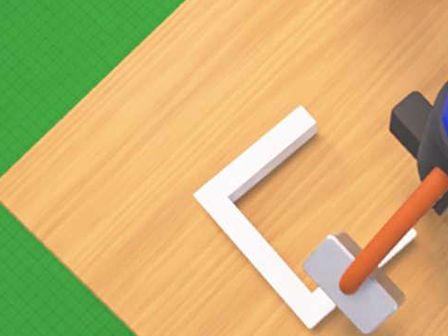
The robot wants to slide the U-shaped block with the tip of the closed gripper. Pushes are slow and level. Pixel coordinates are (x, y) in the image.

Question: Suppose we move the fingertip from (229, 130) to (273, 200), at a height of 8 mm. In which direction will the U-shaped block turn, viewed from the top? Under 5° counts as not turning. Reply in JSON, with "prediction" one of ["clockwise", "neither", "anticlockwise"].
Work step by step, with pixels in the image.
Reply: In the image, it goes mostly down.
The center of mass is at (292, 228).
The push's line passes through the center of mass.
Pushing down, through the center of mass, slides it with almost no turn.
Answer: {"prediction": "neither"}
